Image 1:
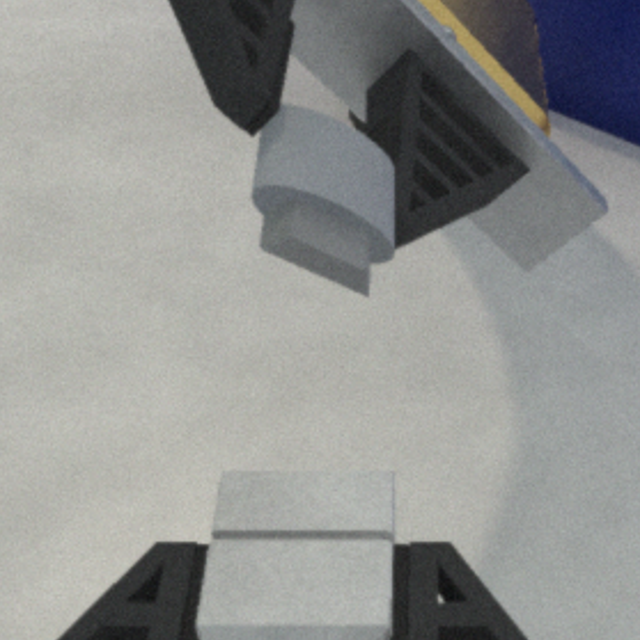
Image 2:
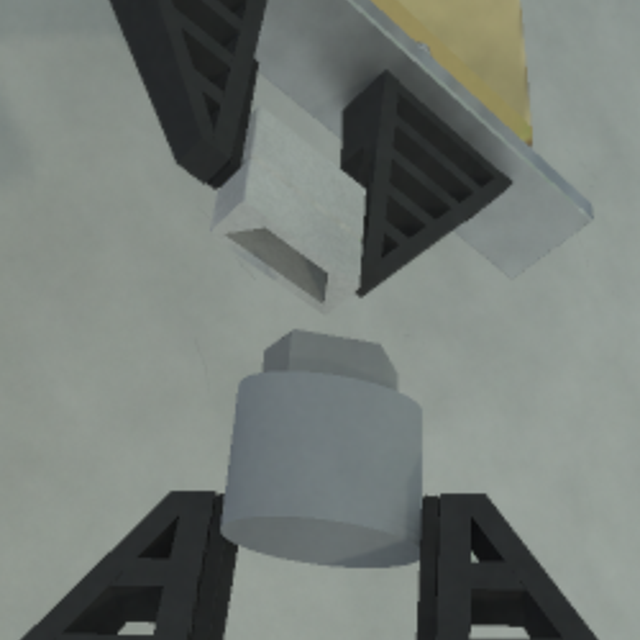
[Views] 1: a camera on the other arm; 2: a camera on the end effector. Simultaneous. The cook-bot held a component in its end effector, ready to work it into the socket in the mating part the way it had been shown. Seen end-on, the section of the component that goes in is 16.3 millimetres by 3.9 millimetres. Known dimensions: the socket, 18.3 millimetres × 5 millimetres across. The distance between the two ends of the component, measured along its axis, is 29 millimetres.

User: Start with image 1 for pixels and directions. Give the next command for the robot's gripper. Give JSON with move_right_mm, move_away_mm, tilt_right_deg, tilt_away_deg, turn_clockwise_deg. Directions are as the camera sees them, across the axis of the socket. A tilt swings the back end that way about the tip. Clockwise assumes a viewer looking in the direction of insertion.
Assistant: {"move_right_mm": 1.4, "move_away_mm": 13.6, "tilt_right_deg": 1, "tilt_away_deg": 0, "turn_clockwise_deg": 31}
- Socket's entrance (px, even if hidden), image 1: (310, 491)
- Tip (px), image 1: (322, 264)
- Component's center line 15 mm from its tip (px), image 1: (326, 197)
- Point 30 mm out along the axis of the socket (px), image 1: (325, 332)
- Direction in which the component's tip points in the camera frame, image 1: [0.02, 0.78, -0.62]
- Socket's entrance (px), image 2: (286, 260)
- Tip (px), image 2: (334, 347)
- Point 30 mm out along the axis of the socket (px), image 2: (266, 417)
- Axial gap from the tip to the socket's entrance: 28.0 mm
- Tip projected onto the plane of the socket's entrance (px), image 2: (346, 202)
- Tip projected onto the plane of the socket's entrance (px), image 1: (306, 415)
